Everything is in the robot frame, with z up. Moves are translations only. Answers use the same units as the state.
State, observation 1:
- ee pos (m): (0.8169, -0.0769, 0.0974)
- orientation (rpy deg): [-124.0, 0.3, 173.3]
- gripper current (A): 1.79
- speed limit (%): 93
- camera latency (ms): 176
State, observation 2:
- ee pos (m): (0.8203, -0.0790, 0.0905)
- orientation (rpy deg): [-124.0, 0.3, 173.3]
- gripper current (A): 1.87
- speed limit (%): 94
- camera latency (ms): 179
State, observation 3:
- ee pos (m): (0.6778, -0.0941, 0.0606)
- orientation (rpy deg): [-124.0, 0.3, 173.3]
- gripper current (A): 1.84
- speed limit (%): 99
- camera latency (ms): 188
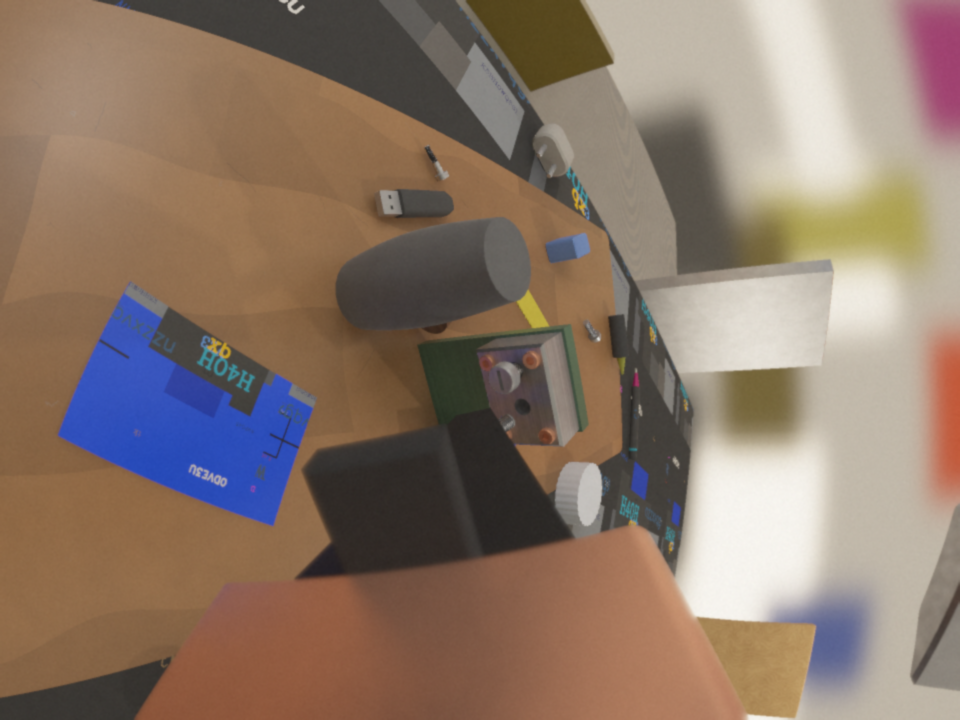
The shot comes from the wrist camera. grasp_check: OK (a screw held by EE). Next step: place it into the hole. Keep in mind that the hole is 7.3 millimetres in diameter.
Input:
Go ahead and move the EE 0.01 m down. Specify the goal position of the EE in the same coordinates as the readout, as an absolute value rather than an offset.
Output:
(0.6778, -0.0941, 0.0506)
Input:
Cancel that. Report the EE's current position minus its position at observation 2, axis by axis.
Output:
(-0.1425, -0.0151, -0.0299)
